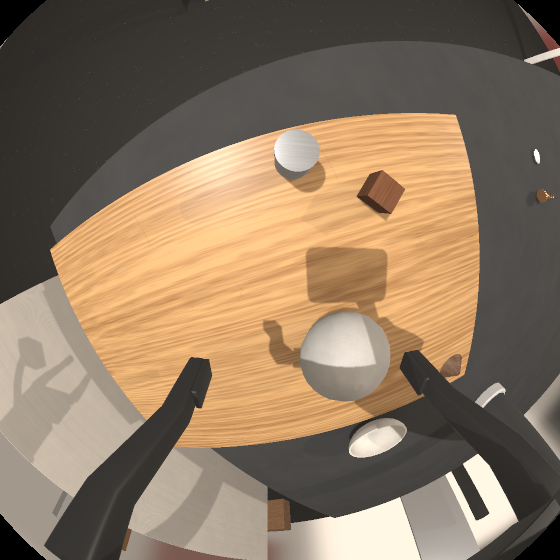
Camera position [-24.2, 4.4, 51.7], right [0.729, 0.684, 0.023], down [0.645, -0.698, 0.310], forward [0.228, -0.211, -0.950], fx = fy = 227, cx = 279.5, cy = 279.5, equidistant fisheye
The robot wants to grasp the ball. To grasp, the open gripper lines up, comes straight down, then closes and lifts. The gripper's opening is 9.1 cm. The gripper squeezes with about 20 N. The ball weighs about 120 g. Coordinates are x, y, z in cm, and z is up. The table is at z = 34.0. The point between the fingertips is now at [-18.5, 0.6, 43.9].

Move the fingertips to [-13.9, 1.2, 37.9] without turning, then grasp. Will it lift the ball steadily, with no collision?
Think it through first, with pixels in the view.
Open fingertips: [286, 343] and [398, 337]
Their height above the table: 3.9 cm
Way in: clear.
The fingers overlap it by 3.1 cm from their tips.
Width at the pads: 6.6 cm
Once gripped, the pads press on it about 20° from head-on.
Weight: about 120 g
Center of mass: [345, 356], 1.7 cm horizontally from the middle of where it's gripped
The pads can hold that.
Answer: Yes
